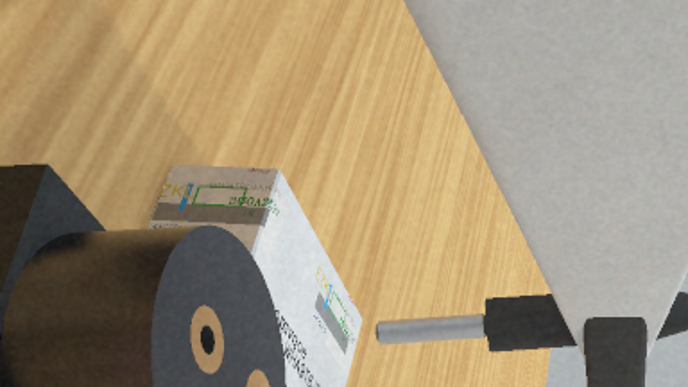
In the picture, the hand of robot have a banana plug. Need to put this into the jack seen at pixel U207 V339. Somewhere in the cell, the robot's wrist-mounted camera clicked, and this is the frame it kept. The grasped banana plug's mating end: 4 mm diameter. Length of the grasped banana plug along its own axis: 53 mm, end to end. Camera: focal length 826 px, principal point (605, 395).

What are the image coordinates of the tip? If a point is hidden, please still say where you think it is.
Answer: (377, 333)
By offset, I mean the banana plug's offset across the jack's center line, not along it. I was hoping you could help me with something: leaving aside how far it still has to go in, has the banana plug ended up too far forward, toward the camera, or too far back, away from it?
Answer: back
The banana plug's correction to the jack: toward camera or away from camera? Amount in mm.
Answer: Toward camera, 12.0 mm.
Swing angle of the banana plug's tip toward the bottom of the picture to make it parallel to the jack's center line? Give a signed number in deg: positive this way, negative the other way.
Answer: -1
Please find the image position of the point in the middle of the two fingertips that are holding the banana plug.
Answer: (615, 331)
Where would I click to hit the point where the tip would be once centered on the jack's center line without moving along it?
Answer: (355, 331)
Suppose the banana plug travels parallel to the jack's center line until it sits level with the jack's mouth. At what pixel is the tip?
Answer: (242, 340)
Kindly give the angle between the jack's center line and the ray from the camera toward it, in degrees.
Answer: 64 degrees
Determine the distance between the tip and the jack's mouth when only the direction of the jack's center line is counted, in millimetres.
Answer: 22.1 mm
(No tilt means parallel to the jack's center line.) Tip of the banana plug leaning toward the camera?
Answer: Yes
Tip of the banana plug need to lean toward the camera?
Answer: No
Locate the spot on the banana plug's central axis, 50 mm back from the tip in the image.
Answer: (679, 312)
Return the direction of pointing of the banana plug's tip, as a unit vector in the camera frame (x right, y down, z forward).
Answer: [-0.99, 0.08, -0.07]
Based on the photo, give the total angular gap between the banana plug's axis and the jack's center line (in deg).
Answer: 4 degrees
